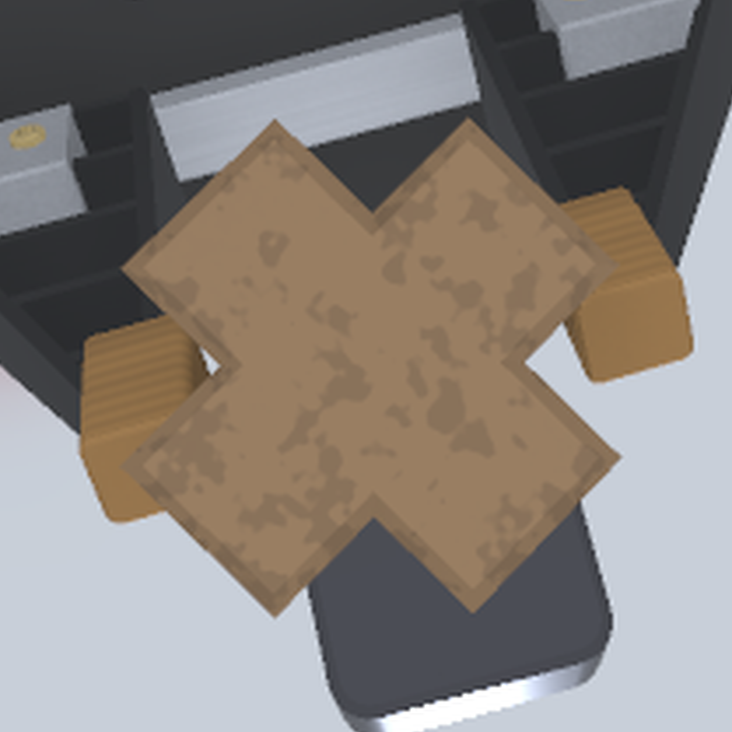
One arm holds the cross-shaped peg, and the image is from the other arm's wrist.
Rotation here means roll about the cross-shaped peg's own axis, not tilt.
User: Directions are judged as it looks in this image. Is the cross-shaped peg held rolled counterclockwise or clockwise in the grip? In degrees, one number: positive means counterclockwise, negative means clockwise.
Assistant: 30
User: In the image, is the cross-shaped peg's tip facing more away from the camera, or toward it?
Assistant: Toward
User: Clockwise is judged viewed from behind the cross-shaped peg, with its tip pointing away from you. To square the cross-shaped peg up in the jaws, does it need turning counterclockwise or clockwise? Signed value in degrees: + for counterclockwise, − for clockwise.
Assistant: 30
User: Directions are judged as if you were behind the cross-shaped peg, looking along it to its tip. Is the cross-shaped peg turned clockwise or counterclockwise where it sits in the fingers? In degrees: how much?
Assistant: Clockwise, 30 degrees
